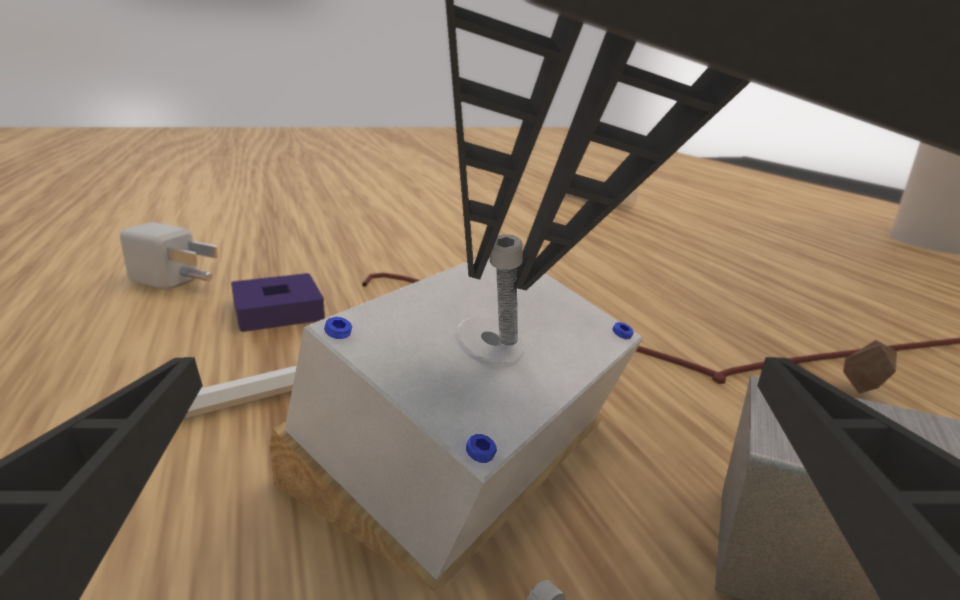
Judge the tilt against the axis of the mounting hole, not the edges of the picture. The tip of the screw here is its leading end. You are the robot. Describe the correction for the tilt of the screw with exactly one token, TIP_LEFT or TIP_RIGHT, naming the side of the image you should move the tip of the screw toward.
TIP_LEFT
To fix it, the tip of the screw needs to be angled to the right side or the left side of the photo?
It needs to be angled to the left side.
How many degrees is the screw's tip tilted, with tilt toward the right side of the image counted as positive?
19°
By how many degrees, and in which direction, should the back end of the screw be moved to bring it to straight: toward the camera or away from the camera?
10°, away from the camera
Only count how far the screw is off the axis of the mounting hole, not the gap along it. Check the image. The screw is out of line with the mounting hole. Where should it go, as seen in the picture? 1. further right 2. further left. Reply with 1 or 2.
2
